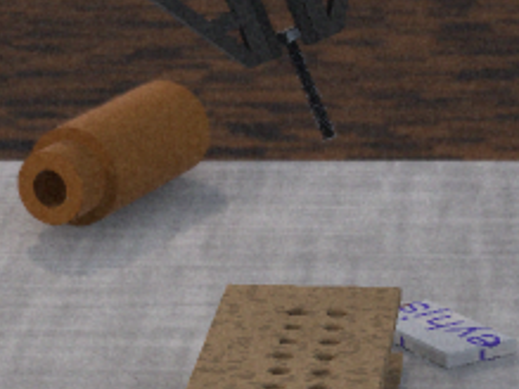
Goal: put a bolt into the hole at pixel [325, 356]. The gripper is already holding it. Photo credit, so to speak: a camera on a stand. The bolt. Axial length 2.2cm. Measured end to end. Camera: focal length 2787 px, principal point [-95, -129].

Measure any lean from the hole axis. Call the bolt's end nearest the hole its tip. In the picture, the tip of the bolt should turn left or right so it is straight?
left
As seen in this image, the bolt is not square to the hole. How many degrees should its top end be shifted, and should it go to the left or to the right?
21 degrees, to the right
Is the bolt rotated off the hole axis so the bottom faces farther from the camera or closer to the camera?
closer
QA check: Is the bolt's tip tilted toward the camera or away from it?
The tip is tilted 10° toward the camera.
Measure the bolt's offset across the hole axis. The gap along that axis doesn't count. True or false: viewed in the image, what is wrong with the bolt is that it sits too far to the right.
True
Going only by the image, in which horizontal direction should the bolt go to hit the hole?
Leftward
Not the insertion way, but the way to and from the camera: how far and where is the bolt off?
4.1 mm too far from the camera
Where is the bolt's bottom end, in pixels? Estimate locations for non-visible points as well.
[330, 138]
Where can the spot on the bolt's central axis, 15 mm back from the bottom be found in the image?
[299, 63]
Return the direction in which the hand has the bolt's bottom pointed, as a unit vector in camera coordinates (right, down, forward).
[0.37, 0.92, -0.07]
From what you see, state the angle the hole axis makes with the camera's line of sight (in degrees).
71
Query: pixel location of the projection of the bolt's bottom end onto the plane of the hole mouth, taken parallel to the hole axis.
[337, 348]
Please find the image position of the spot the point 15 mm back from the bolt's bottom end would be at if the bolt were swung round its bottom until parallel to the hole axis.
[327, 59]
